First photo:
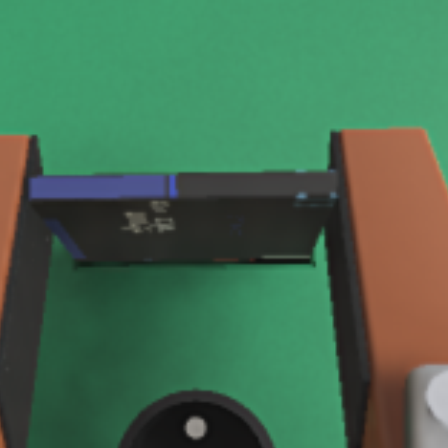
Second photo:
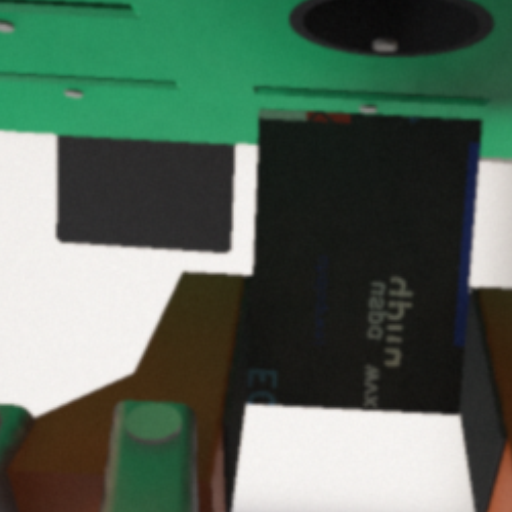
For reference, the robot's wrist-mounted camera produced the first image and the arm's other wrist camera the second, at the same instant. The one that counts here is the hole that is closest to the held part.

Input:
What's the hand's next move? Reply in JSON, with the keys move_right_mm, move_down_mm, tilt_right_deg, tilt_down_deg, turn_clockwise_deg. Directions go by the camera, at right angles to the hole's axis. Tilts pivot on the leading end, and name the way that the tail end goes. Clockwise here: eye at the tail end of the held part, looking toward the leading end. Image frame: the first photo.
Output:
{"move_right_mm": 0.0, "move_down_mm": 0.0, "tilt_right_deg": 0, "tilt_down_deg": 0, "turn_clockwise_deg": 0}
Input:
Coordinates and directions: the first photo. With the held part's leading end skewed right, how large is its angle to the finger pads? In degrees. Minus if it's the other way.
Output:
0
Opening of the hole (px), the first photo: (193, 253)
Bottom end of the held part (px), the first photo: (192, 250)
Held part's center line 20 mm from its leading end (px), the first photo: (187, 214)
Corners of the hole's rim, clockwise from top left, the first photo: (78, 243), (309, 240), (310, 262), (78, 266)
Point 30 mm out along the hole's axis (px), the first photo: (184, 195)
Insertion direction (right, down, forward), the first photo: [0.03, 0.25, 0.97]
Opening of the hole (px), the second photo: (371, 96)
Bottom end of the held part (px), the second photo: (370, 115)
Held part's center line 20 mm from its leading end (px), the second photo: (359, 303)
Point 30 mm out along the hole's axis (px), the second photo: (354, 374)
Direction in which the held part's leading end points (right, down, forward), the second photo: [0.05, -0.99, -0.16]
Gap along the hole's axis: 2.0 mm
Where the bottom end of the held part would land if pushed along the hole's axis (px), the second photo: (371, 96)
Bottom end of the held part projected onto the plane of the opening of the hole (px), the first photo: (193, 253)
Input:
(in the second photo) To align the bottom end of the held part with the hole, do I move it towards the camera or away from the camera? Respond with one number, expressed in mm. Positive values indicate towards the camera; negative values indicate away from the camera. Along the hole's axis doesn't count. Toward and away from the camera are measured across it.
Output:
0.0
